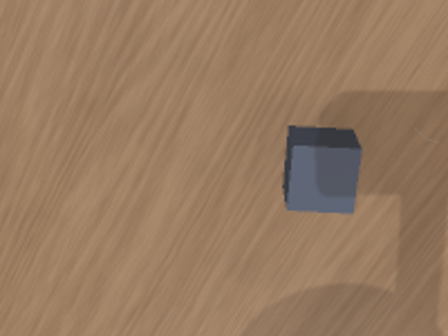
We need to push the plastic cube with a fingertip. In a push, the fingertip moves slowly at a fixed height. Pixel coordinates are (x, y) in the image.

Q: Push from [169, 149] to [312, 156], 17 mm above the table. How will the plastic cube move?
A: It slides, and turns clockwise by about 35° (seen from above).
